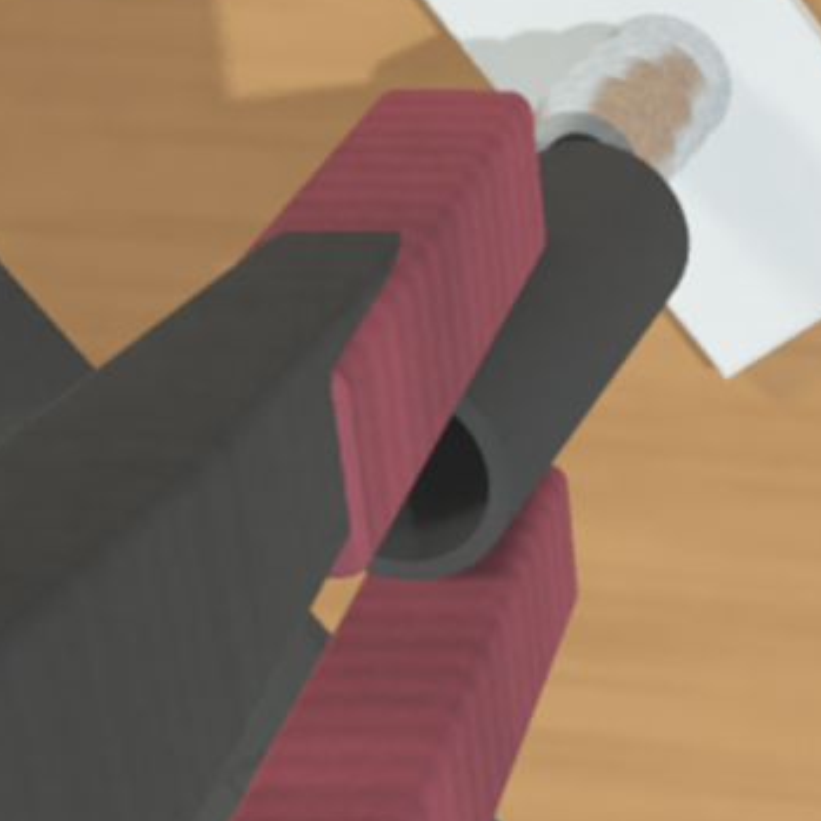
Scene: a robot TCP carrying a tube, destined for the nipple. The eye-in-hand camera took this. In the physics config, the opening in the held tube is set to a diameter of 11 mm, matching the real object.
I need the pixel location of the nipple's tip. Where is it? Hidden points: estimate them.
(581, 169)
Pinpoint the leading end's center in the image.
(596, 232)
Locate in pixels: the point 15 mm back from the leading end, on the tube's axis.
(526, 314)
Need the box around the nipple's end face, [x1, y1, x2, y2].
[522, 111, 639, 225]
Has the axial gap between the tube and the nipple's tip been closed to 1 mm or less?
Yes
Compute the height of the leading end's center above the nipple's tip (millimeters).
0.3
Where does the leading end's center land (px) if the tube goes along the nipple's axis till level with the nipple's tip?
(597, 231)
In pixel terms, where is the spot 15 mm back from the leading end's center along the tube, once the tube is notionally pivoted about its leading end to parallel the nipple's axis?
(523, 316)
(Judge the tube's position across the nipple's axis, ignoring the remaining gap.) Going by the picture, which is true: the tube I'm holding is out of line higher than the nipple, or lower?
lower
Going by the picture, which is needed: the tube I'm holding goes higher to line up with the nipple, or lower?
higher
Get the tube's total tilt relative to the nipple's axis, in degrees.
1
